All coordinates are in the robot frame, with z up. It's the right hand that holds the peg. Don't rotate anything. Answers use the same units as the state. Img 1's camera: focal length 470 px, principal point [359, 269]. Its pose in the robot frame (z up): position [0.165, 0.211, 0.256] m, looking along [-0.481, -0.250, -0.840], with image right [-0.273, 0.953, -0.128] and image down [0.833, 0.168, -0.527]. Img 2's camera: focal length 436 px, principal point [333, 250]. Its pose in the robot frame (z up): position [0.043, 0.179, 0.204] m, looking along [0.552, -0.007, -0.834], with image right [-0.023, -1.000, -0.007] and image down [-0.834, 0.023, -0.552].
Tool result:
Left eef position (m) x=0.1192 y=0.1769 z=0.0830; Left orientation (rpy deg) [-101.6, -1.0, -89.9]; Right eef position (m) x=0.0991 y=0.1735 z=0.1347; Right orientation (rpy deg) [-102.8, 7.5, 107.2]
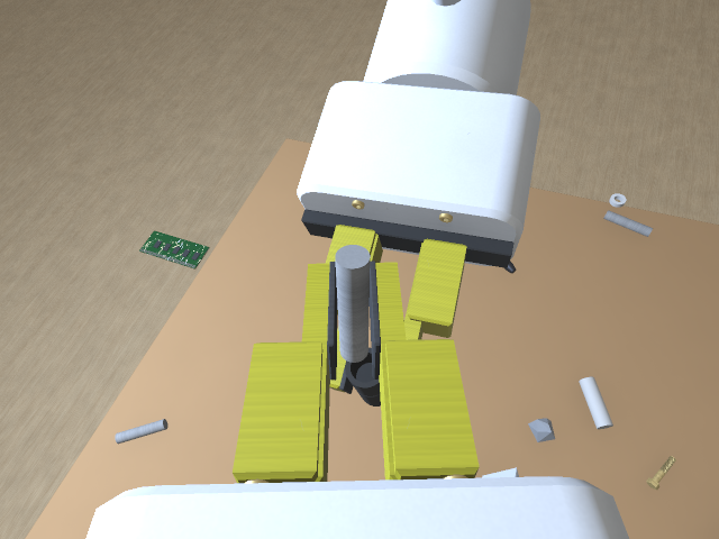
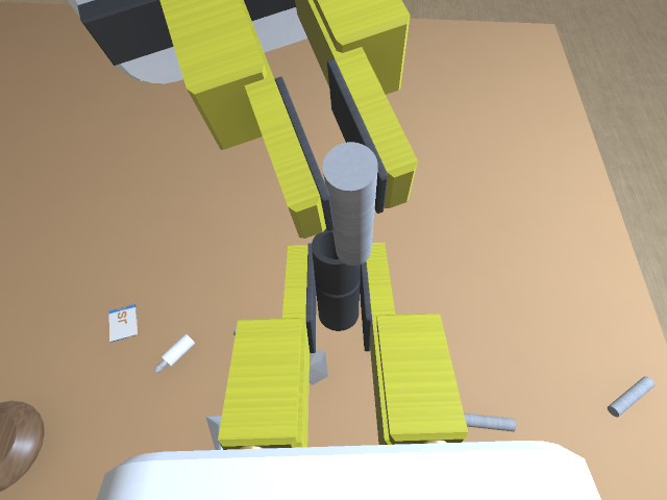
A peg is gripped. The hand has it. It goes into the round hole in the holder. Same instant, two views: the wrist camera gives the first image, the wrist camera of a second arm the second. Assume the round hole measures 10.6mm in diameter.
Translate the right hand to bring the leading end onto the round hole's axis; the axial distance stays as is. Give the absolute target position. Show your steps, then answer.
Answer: Now at x=0.0991 y=0.1735 z=0.1347
Move by x=0.0041 y=0.0047 z=-0.0005
x: 0.0991 + 0.0041 = 0.1032
y: 0.1735 + 0.0047 = 0.1782
z: 0.1347 - 0.0005 = 0.1342
Answer: x=0.1032 y=0.1782 z=0.1342
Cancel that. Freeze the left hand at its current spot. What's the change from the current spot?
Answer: x=0.0000 y=0.0000 z=0.0000
